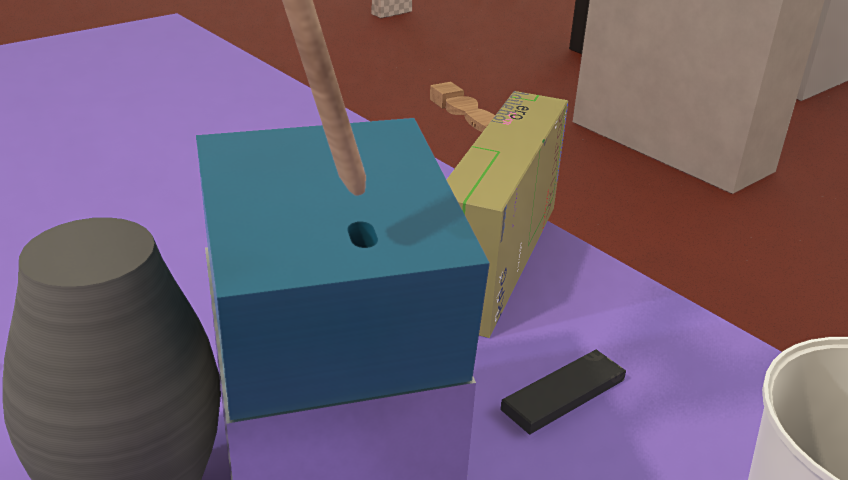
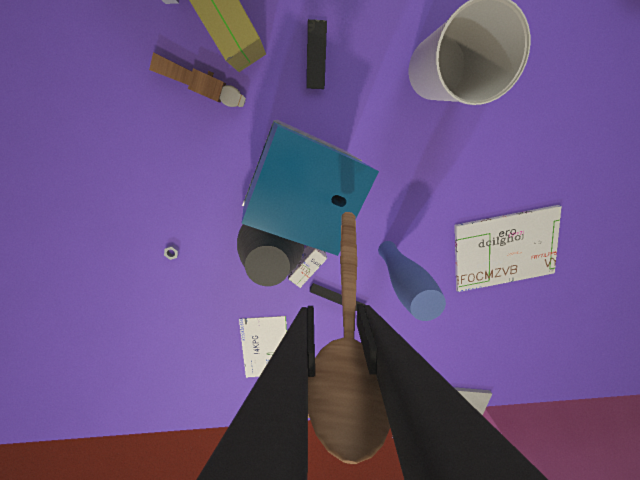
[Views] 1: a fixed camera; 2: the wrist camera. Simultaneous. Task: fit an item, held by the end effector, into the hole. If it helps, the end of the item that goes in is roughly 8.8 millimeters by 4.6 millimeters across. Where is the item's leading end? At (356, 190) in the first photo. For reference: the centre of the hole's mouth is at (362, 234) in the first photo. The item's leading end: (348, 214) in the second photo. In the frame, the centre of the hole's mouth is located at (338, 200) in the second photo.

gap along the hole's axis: 16.3 mm

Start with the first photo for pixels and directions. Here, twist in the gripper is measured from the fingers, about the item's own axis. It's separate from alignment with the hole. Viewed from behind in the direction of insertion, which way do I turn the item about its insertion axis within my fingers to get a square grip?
Anticlockwise

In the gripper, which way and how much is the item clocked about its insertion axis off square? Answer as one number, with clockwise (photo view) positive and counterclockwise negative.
9°
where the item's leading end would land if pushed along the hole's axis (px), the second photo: (342, 206)
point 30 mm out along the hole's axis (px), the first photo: (365, 131)
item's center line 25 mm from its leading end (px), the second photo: (348, 235)

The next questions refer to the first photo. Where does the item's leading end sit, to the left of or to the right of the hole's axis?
left

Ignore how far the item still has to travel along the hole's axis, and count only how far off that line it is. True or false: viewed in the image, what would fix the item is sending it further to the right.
True

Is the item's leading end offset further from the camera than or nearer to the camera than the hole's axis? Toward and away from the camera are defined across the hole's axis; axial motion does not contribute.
nearer

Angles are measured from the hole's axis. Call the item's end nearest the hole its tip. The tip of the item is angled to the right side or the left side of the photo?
It is angled to the right side.

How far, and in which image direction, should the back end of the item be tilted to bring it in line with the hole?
17° to the right
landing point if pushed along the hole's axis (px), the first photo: (355, 244)

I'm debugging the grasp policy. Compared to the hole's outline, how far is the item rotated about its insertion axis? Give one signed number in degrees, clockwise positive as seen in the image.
-16°

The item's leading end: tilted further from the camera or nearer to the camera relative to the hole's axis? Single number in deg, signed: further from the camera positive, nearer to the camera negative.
-5

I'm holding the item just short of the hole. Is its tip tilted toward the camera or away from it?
Toward the camera.
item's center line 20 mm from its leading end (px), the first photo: (333, 114)
